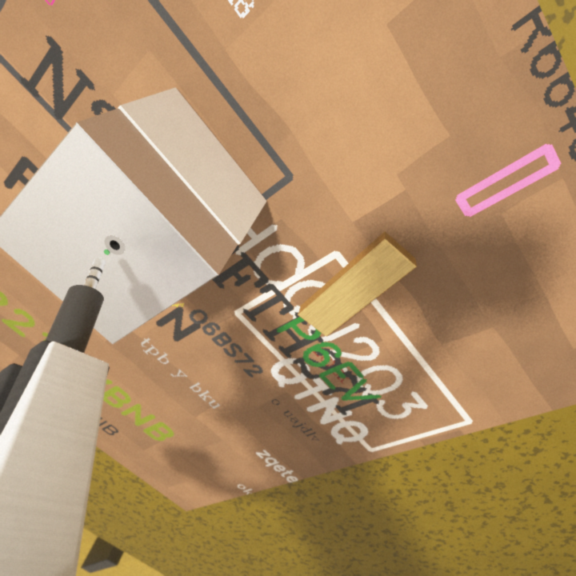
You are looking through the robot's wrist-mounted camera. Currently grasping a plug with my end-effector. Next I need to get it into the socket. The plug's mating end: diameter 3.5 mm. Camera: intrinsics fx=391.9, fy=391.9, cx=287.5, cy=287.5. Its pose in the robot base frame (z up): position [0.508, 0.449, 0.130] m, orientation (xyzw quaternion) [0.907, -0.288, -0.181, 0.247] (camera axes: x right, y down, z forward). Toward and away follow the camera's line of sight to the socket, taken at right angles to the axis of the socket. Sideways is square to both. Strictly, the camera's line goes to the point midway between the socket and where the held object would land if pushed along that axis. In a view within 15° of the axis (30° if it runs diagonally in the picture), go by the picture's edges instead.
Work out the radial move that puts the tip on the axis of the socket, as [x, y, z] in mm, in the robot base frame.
[0.6, 0.7, 0.0]

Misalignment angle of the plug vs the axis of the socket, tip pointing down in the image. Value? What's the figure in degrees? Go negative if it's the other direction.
-20

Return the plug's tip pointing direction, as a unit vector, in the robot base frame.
[0.04, 0.34, -0.94]

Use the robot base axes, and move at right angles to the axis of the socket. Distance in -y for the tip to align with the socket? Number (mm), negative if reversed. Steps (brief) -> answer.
Move down in the image ≈ -0.7 mm, along [0.00, -1.00, 0.00]
Move away from the camera ≈ -0.6 mm, along [-1.00, 0.00, 0.00]
y: -0.7 × -1.0 + -0.6 × 0.0 = 0.7 mm
So: -0.7

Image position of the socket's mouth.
(114, 245)

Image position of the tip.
(100, 260)

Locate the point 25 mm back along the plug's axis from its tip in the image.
(73, 327)

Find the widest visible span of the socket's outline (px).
12 px

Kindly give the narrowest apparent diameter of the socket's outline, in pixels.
8 px

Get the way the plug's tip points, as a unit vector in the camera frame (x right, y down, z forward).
[0.00, -0.78, 0.63]

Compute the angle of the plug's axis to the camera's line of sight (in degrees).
52°

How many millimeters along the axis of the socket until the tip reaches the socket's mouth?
8.6 mm

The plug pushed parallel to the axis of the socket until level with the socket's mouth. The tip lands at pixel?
(115, 247)
